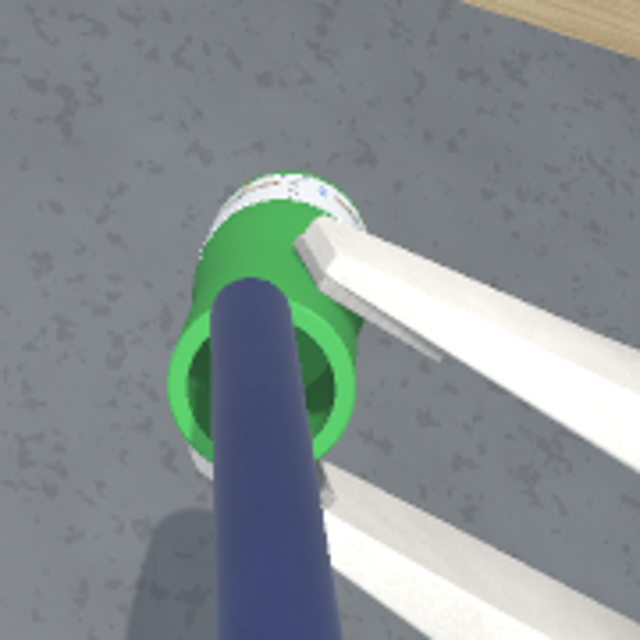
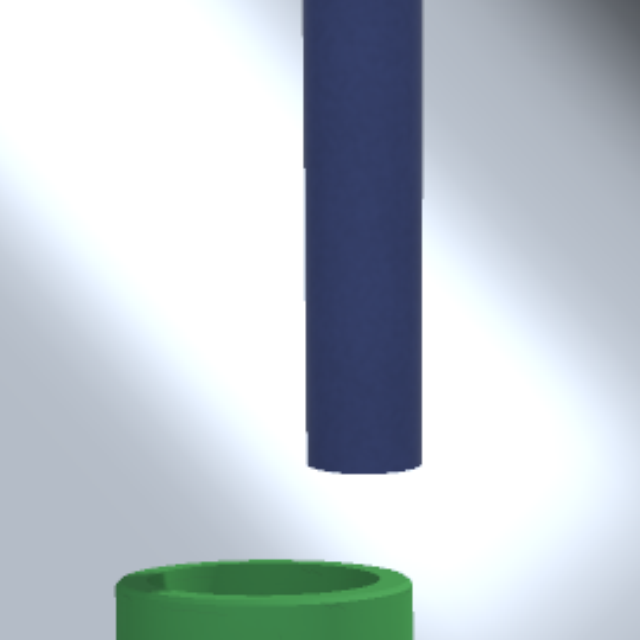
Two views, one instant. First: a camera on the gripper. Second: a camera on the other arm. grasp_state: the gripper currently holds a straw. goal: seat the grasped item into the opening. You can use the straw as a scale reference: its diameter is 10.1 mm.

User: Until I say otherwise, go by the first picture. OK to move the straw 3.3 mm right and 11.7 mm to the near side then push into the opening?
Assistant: Not yet. That move goes the wrong way. Tilt the straw's tail end 6° left and 3° to the near side, pivoting on its tip. Move the straw 3.3 mm right and 11.7 mm to the far side. Then guide it straight in.
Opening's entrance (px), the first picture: x=260, y=389
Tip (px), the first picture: x=250, y=316
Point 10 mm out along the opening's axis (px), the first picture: x=256, y=411
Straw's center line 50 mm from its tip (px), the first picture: x=265, y=478
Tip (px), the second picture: x=364, y=463
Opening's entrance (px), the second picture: x=263, y=578
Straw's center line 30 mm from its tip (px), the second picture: x=362, y=119
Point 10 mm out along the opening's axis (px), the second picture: x=261, y=460
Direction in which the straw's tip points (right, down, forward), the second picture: [0.02, 0.99, 0.16]
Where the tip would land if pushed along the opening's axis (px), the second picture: x=365, y=564
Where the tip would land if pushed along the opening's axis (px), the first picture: x=255, y=299

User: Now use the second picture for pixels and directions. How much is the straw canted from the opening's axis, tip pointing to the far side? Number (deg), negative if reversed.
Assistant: +7

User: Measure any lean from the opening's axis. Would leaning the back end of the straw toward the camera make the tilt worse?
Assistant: Yes
